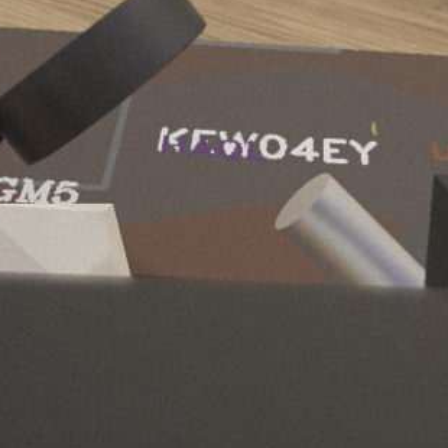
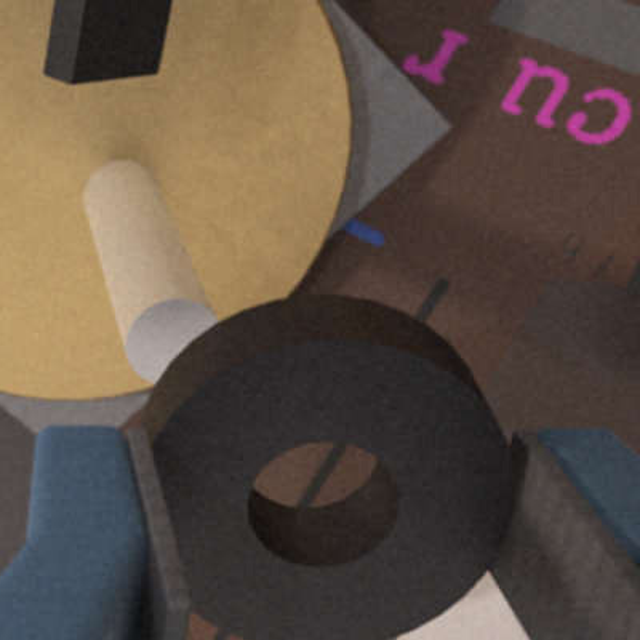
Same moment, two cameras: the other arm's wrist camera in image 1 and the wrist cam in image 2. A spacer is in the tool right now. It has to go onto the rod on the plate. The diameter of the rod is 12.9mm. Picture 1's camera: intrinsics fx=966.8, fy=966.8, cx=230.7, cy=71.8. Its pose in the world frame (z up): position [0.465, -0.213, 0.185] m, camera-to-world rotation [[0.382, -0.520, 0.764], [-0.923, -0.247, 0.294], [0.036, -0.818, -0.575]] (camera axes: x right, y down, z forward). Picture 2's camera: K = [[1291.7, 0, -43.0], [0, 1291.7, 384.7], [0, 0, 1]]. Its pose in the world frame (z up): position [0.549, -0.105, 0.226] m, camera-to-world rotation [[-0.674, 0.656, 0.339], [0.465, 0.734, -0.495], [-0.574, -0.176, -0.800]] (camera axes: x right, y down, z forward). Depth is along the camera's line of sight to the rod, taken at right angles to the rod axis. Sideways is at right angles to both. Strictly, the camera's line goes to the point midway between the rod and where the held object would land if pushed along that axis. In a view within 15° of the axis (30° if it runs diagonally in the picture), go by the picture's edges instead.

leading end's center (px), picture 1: (118, 93)
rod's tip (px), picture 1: (302, 200)
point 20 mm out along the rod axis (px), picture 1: (219, 119)
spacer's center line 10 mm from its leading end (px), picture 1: (79, 44)
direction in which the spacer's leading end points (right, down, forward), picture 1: [0.61, 0.78, 0.13]
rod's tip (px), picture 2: (174, 343)
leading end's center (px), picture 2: (308, 449)
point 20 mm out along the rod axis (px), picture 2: (200, 416)
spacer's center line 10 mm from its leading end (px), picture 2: (321, 499)
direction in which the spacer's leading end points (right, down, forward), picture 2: [0.11, -0.46, 0.88]
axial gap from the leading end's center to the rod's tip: 35.4 mm
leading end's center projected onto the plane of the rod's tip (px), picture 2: (241, 312)
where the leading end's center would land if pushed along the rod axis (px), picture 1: (271, 242)

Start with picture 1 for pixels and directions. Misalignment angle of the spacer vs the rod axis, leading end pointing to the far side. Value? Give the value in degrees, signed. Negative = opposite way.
1

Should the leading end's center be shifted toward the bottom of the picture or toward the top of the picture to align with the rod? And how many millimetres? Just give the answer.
up, 8.6 mm

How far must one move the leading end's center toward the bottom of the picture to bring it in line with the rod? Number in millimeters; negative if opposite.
-8.6

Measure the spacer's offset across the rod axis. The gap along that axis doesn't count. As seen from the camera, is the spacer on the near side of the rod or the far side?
near

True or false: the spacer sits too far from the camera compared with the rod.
False

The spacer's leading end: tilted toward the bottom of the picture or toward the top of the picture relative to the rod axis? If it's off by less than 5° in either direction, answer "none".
down

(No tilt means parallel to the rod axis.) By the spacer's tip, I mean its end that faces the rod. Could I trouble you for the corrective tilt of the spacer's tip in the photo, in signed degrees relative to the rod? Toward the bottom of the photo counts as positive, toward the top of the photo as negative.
-7°
